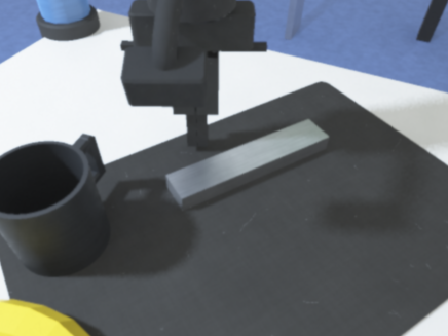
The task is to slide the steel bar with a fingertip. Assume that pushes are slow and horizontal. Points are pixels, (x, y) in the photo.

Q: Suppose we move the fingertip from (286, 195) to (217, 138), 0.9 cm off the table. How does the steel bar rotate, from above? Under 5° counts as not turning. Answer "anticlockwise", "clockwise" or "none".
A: clockwise
